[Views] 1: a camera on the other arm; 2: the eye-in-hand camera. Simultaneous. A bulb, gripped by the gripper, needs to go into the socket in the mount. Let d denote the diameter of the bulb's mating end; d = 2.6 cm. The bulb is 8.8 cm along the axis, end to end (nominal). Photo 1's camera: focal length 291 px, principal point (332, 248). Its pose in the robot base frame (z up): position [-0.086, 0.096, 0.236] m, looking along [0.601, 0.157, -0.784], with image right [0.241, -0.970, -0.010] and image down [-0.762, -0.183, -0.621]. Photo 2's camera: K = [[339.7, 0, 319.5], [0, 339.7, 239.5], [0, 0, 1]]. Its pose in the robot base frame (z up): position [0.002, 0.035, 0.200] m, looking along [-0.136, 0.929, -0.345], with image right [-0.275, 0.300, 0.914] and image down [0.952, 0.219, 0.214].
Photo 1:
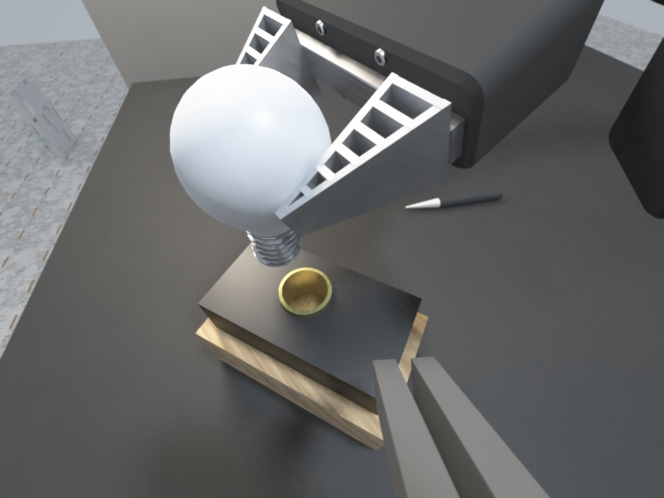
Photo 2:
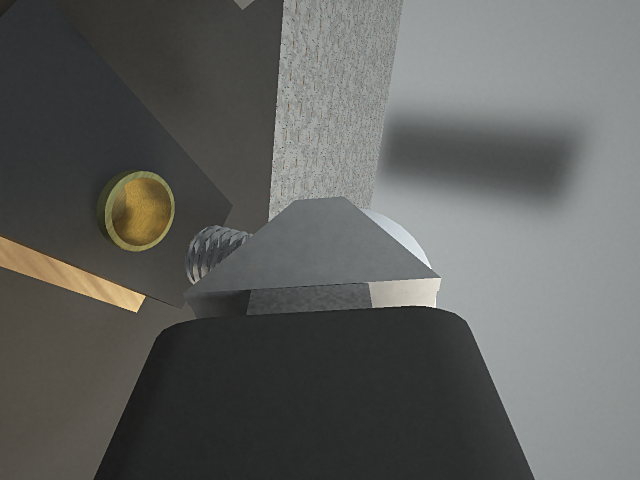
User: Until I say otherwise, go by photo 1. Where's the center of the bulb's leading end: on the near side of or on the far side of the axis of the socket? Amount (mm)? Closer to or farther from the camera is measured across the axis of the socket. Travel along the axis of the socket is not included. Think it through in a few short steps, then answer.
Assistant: Photo 1: leading end at (278, 248), socket at (304, 289)
Photo 2: leading end at (206, 255), socket at (144, 212)
Let g be the gap along the axis, d the offset away from photo 1's camera, and s the offset to the right in photo 1
s ≈ -10.0 mm
In photo 1 it looks 24.1 mm out along the axis: 0.52 g + 0.86 d + 0.05 s = 24.1
In photo 2 it looks 10.8 mm across the axis (down is positive): 0.92 d + 0.39 s = 10.8
Solving: g = 20.9 mm, d = 16.0 mm
So: far side, 16.0 mm
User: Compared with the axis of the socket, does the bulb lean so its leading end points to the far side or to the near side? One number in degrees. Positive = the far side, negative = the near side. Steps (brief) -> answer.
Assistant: If it were straight, the bulb would be seen about 40° from end-on
It's seen about 38° from end-on
Its rear end leans 40 - 38 = 2° to the near side, so its leading end points to the far side
So: 2
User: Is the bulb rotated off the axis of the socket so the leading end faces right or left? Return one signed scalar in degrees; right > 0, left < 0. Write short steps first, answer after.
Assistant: Leading end at (278, 248)
50 mm back along its center line: (261, 174)
If it were straight, that would be at (259, 172)
The difference has a component of 1.7 px right
At about 2.49 px/mm, that's 1.7 / 2.49 = 0.7 mm
Its rear end leans asin(0.7 / 50) = 1° that way, so its leading end points left
So: -1
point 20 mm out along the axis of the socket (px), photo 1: (301, 269)
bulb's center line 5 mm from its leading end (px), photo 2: (216, 258)
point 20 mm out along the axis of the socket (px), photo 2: (184, 222)
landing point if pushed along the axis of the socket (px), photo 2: (166, 244)
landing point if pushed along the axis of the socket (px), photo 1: (283, 270)
